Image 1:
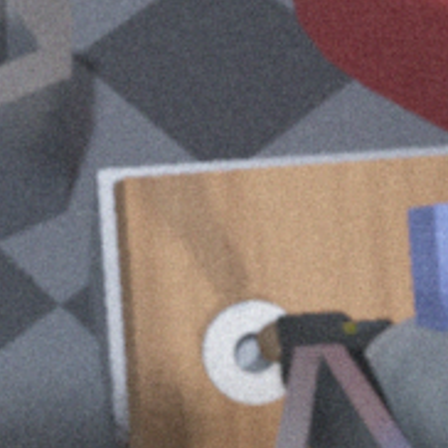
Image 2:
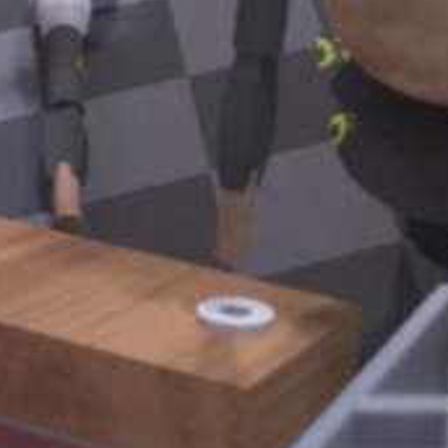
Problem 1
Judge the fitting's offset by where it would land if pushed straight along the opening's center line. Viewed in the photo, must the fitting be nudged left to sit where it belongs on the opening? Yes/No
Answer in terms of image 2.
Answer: No
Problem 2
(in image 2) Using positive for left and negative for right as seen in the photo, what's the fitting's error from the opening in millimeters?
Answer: +1.4 mm
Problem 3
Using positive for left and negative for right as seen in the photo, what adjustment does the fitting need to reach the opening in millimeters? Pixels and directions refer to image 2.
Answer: -1.4 mm
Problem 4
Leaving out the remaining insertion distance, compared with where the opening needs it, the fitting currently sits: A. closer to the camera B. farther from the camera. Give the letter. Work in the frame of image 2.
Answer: A
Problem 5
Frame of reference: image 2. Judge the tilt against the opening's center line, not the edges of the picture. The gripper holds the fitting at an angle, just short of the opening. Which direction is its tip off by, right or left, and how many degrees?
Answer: Left, 2 degrees
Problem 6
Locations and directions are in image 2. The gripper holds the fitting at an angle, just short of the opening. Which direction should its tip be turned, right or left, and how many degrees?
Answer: Right, 2 degrees
